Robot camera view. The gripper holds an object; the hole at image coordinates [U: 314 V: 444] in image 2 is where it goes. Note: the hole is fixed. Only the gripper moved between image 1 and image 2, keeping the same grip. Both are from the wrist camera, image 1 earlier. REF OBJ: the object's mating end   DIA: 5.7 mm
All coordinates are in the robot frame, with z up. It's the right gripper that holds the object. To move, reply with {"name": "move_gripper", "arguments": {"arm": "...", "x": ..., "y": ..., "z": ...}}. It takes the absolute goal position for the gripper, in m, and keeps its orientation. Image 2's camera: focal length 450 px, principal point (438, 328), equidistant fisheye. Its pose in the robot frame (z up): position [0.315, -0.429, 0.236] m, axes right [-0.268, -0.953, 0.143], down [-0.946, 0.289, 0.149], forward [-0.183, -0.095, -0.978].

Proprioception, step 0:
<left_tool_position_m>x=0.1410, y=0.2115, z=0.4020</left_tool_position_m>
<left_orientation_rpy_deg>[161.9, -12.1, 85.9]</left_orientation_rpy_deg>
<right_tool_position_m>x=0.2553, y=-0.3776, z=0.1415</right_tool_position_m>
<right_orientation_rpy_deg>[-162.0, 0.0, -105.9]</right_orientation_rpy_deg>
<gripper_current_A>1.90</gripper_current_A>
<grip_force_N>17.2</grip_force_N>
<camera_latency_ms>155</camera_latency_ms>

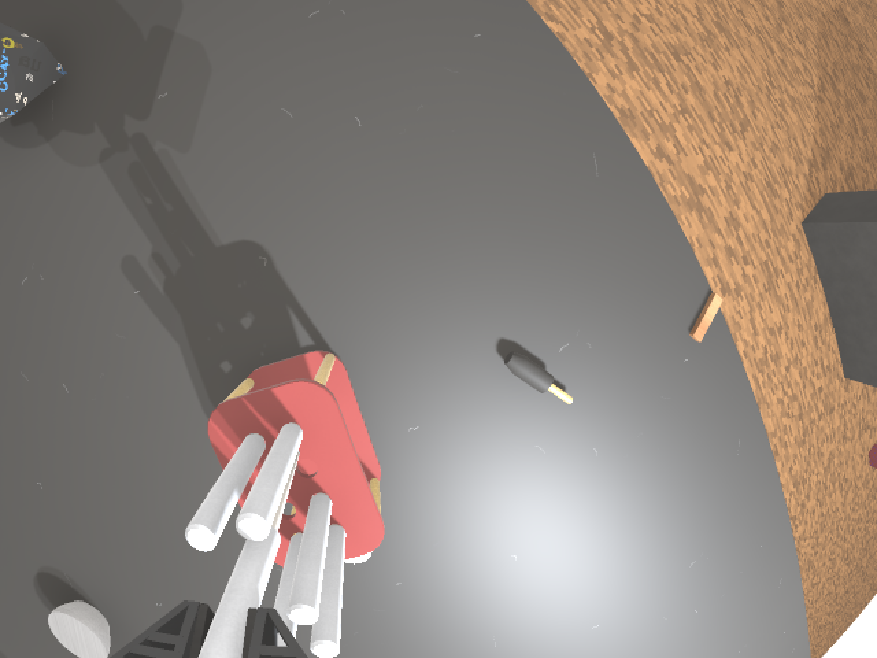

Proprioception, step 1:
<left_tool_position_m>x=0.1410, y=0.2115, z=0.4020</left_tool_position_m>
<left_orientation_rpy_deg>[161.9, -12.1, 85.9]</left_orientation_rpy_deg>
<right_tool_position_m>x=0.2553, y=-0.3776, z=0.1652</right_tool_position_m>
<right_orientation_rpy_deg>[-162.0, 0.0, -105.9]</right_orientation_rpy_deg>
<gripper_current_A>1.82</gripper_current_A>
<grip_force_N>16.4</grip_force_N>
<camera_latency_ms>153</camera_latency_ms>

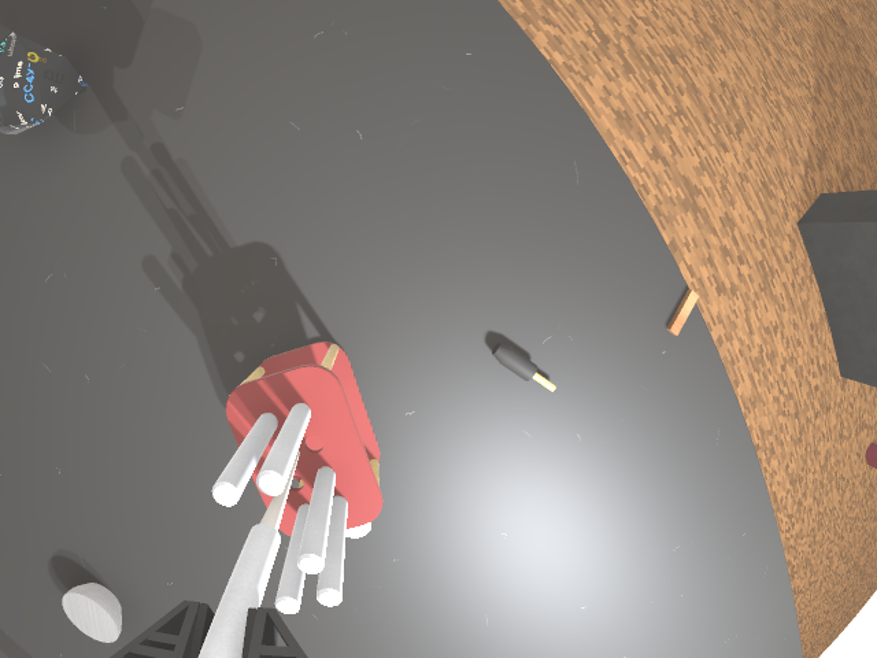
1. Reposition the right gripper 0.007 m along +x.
{"name": "move_gripper", "arguments": {"arm": "right", "x": 0.2623, "y": -0.3776, "z": 0.1652}}
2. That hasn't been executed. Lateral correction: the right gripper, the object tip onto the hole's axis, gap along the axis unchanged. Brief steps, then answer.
Now at x=0.2553, y=-0.3776, z=0.1652
Move by x=-0.0074, y=-0.0005, z=0.0000
x: 0.2553 - 0.0074 = 0.2479
y: -0.3776 - 0.0005 = -0.3781
z: 0.1652 + 0.0000 = 0.1652
Answer: {"name": "move_gripper", "arguments": {"arm": "right", "x": 0.2479, "y": -0.3781, "z": 0.1652}}
